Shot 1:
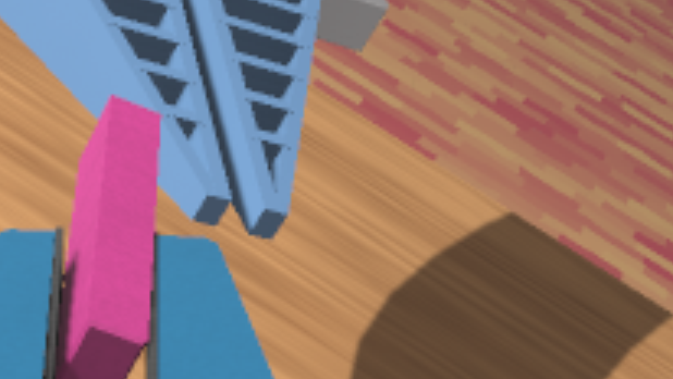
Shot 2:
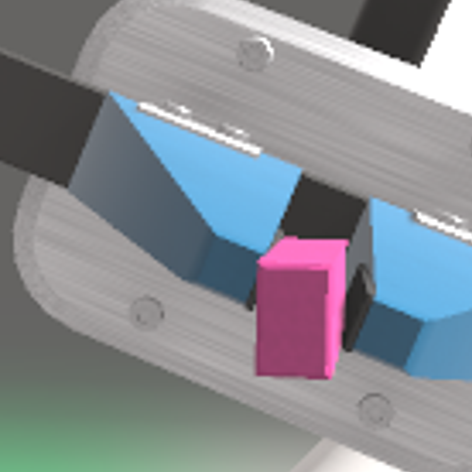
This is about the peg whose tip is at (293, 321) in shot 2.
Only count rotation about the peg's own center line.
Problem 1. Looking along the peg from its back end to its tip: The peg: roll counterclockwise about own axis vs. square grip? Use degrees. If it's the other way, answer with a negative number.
-21
